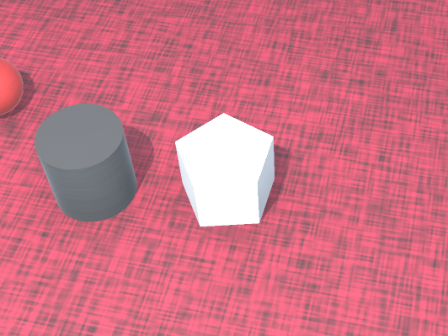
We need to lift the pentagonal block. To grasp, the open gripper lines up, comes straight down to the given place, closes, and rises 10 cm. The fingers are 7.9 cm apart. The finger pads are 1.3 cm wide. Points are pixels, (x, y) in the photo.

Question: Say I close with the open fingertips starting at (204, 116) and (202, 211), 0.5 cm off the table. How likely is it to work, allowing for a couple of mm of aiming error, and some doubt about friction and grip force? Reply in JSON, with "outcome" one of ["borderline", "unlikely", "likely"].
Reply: {"outcome": "unlikely"}
